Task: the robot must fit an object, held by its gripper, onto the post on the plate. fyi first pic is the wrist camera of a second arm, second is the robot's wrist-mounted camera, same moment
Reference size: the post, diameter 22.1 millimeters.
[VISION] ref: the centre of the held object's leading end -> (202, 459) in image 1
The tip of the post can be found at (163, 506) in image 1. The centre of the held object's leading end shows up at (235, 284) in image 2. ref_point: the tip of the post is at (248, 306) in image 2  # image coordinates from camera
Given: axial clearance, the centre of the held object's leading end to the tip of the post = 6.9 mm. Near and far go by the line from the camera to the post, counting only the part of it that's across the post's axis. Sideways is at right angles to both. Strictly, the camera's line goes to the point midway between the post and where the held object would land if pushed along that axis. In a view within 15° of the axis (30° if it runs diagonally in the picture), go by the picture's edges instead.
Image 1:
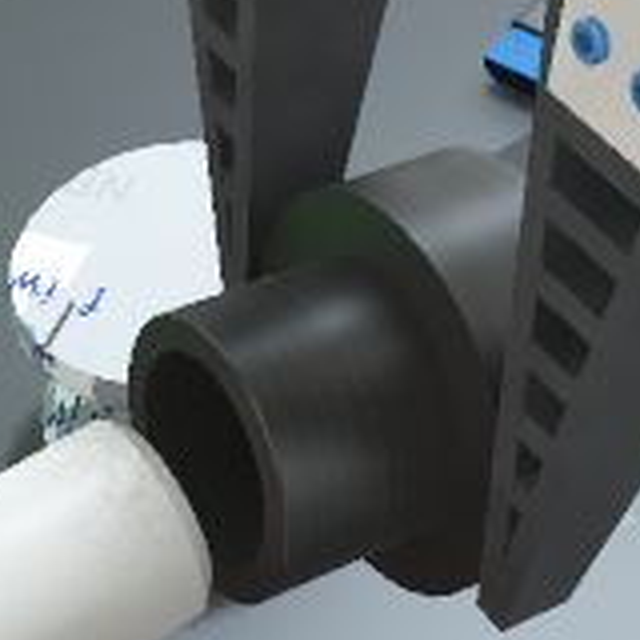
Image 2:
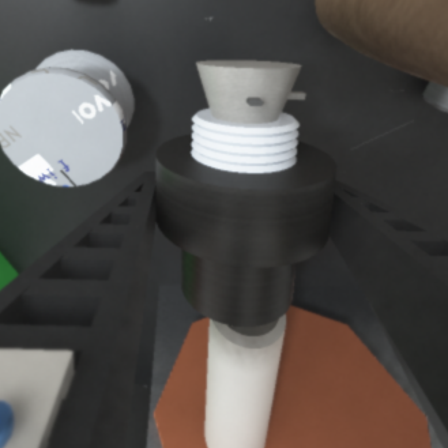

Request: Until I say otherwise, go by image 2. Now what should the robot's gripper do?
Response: Tilt the object's back end 13° closer to the camera, pivoting on its leading end. Shift the object 4 mm right and 1 mm closer to the camera. Then guide it straight on.

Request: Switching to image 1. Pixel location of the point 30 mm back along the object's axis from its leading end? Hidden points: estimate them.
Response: (432, 370)

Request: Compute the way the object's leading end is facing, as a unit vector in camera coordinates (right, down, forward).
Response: [-0.79, 0.21, -0.57]

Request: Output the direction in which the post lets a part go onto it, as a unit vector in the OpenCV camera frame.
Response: [-0.79, 0.40, -0.46]

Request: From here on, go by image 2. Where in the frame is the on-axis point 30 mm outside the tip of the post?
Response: (256, 226)

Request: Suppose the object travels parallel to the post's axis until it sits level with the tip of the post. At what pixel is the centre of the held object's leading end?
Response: (234, 301)

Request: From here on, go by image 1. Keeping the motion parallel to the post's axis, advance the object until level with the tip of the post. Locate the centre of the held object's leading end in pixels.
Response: (145, 492)

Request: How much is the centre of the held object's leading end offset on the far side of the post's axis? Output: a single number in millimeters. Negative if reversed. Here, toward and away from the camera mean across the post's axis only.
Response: 4

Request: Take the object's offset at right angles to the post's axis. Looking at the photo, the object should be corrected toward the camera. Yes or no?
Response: Yes
